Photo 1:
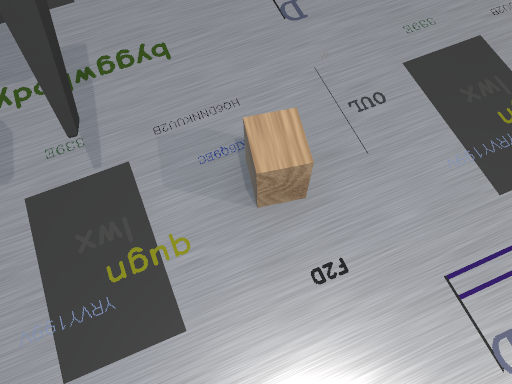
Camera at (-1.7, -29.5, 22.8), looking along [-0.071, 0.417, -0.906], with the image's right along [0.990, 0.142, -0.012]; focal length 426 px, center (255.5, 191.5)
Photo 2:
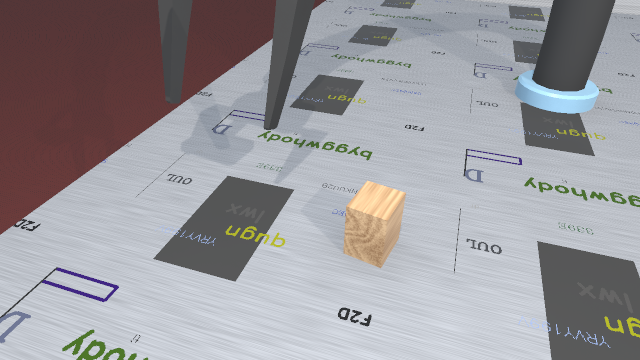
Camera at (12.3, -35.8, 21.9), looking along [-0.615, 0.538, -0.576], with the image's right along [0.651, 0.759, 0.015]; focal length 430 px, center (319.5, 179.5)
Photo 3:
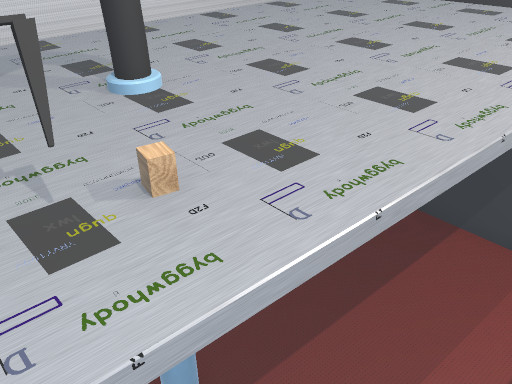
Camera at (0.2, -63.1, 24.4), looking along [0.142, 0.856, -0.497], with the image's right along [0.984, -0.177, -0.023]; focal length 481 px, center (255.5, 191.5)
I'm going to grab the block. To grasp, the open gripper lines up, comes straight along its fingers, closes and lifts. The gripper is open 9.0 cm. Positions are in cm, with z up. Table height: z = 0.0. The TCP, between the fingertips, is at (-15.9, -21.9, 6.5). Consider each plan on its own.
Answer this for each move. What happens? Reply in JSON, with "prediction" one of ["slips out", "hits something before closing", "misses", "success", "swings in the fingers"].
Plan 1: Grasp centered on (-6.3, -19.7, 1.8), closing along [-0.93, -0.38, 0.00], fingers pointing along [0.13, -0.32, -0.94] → {"prediction": "hits something before closing"}
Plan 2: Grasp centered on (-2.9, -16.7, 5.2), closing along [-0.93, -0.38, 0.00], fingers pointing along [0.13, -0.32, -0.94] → {"prediction": "misses"}
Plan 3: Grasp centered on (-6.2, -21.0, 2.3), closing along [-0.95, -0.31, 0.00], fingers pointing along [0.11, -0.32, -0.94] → {"prediction": "hits something before closing"}
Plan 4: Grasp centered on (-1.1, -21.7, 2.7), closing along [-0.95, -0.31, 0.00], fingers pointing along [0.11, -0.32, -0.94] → {"prediction": "misses"}
